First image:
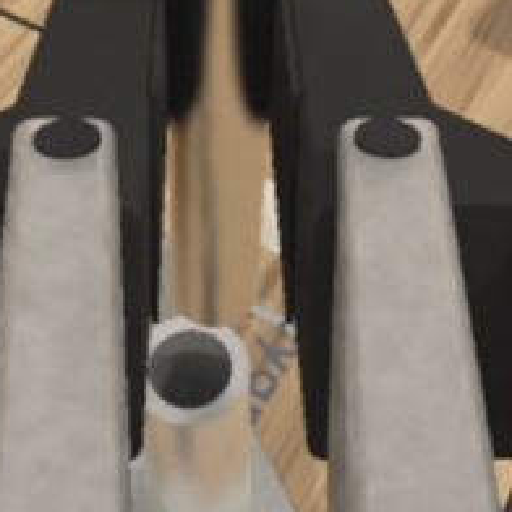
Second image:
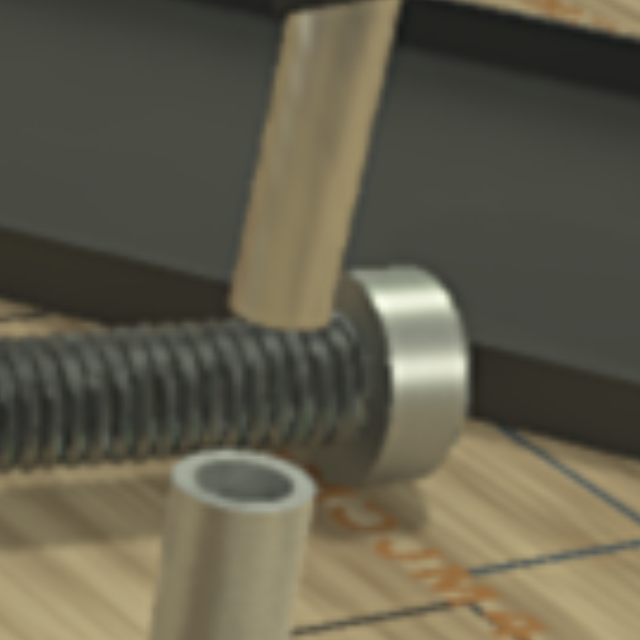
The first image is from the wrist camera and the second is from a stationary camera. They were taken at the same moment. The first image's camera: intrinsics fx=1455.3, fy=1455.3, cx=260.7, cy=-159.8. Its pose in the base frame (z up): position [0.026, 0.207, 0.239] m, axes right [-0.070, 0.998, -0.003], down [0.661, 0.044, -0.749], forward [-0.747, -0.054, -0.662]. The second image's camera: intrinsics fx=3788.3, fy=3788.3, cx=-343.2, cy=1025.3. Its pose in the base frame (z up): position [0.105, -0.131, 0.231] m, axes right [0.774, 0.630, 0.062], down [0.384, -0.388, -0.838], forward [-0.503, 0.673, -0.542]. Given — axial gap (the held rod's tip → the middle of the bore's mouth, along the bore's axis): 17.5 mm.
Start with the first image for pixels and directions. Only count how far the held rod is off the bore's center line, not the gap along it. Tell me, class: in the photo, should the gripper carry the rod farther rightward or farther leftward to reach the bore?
It should carry it farther leftward.
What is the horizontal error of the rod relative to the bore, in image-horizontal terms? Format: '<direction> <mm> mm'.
right 3.5 mm
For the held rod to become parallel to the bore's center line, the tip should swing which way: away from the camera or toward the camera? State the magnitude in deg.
toward, 2°
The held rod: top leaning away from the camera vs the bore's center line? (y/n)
no
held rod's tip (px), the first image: [214, 287]
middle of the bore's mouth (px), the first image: [190, 368]
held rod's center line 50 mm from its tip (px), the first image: [220, 13]
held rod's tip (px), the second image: [279, 310]
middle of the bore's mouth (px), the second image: [243, 481]
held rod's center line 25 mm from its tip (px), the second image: [330, 70]
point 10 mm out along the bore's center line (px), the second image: [257, 391]
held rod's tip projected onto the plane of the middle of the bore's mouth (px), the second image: [253, 469]
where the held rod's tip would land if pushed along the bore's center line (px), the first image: [218, 363]
